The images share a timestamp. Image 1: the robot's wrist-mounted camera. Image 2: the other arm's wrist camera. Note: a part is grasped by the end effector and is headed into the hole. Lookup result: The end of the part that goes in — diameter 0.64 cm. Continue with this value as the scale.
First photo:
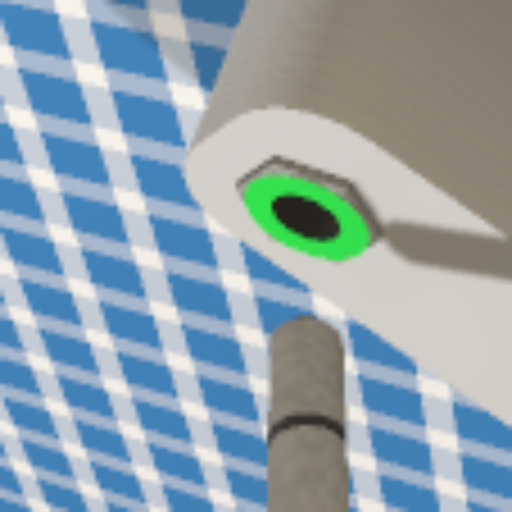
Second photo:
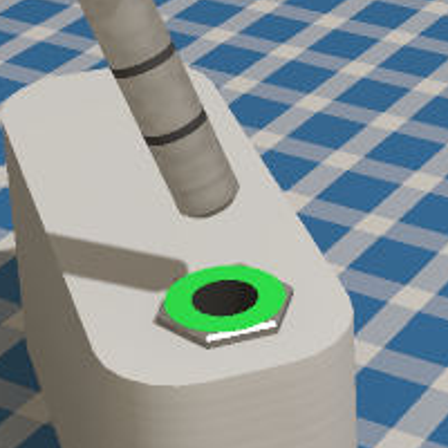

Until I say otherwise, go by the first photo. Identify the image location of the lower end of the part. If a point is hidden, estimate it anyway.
(305, 333)
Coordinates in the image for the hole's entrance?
(306, 217)
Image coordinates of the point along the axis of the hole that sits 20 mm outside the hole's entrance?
(231, 451)
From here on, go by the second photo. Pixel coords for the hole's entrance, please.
(224, 298)
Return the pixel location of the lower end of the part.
(213, 206)
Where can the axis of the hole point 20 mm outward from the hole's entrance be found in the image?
(214, 118)
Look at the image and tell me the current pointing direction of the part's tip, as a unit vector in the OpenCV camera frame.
[0.34, 0.87, 0.35]
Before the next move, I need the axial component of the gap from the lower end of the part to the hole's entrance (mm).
8.6 mm
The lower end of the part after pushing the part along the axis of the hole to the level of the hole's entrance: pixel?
(217, 280)
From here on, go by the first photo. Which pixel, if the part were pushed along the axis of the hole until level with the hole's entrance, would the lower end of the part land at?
(334, 239)
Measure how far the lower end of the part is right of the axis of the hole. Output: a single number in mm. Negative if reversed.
3.0
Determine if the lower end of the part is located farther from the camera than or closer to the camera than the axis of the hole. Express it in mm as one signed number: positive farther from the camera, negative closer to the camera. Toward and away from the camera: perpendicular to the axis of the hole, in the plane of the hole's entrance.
1.5
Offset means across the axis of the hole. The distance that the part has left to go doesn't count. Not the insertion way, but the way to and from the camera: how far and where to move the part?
1.5 mm closer to the camera
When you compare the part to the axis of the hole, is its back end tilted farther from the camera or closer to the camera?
Closer
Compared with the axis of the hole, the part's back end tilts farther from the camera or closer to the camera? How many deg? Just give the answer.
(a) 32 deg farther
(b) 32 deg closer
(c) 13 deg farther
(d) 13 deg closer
d
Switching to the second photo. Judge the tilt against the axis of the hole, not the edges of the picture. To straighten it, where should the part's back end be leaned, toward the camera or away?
It should be leaned toward the camera.
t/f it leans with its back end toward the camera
false
